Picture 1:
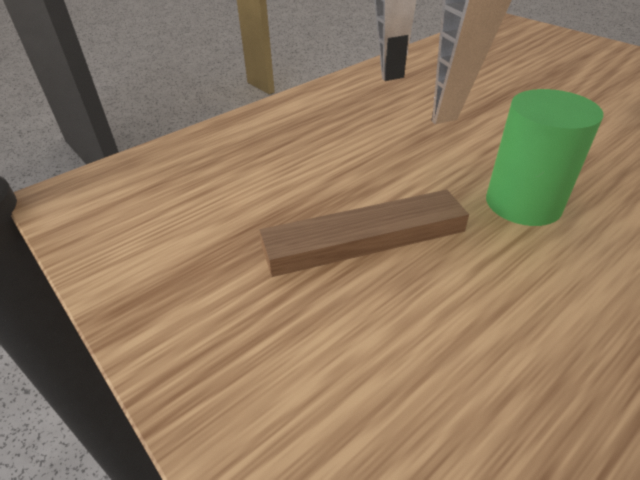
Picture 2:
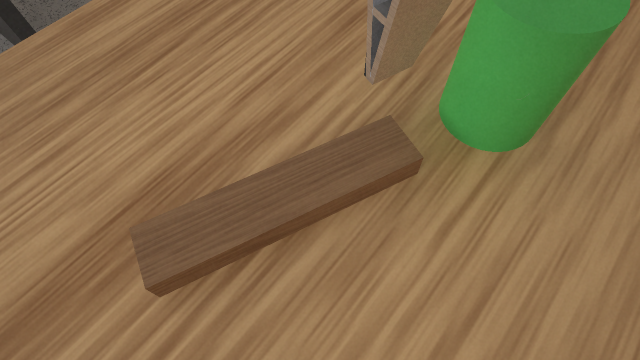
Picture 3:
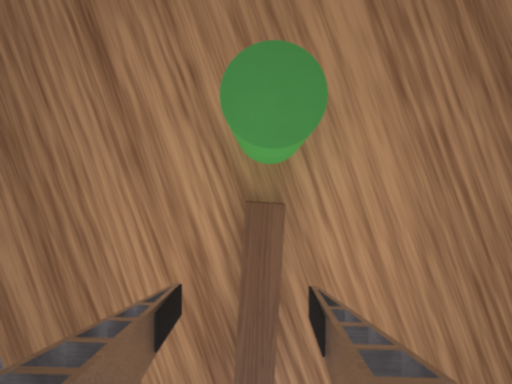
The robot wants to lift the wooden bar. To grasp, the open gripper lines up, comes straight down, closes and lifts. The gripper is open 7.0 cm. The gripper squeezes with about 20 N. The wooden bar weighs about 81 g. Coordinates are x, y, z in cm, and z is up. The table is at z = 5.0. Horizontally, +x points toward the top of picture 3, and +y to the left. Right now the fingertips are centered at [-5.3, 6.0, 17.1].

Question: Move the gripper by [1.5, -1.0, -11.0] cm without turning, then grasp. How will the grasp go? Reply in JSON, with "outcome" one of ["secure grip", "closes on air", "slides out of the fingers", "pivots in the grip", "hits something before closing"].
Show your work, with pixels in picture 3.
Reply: Open fingertips: [227, 235] and [298, 236]
Their height above the table: 1.1 cm
Way in: clear.
The fingers overlap it by 0.9 cm from their tips.
Width at the pads: 3.9 cm
Once gripped, the pads press on it head-on.
Weight: about 81 g
Center of mass: [259, 290], 5.5 cm horizontally from the middle of where it's gripped
The pads can hold that.
Answer: {"outcome": "secure grip"}
